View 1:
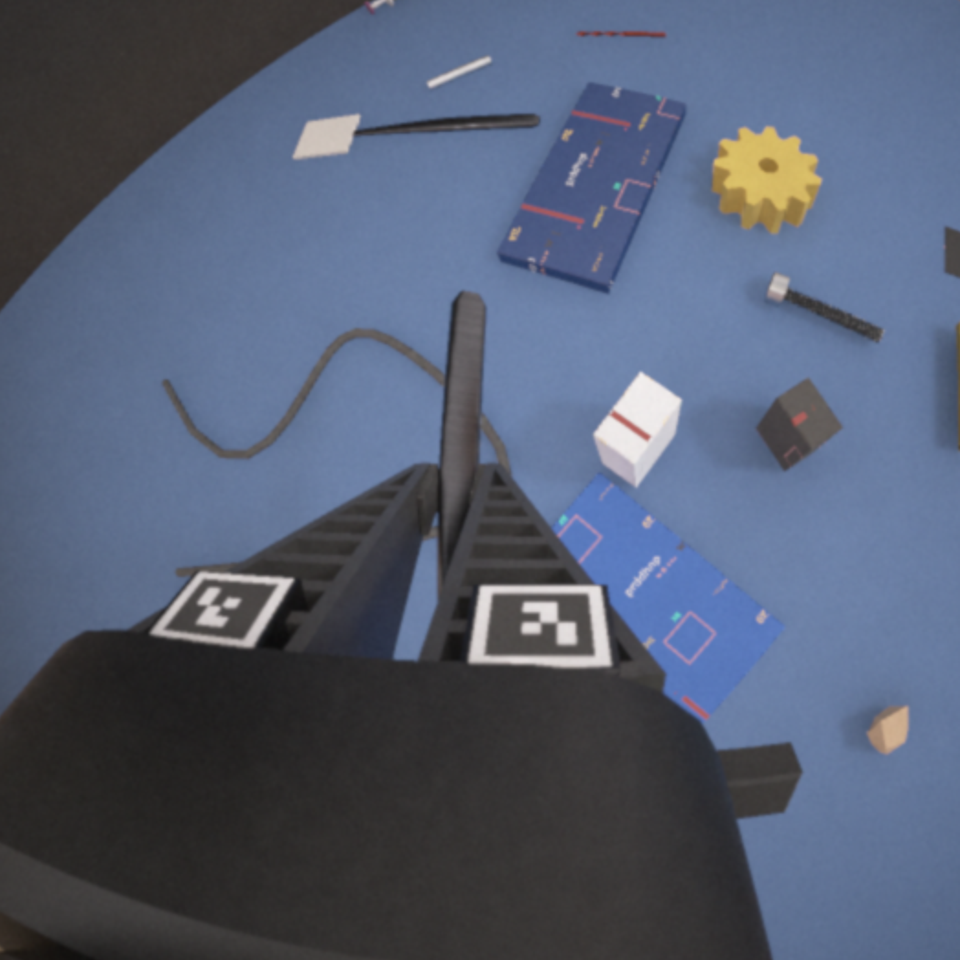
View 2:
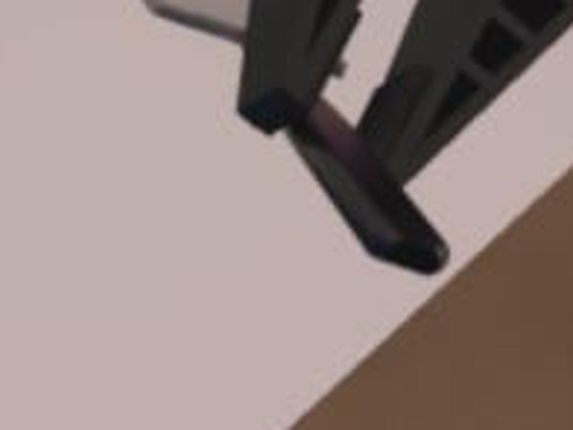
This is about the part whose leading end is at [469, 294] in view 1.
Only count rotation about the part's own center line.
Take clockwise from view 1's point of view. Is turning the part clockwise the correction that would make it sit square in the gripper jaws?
No
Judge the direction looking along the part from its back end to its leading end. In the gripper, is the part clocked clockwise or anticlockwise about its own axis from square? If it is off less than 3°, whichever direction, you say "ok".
Clockwise
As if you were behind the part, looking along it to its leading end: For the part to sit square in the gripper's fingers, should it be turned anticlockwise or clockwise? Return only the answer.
Anticlockwise
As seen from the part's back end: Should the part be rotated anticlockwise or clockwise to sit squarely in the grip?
Anticlockwise
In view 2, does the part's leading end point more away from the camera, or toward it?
Toward
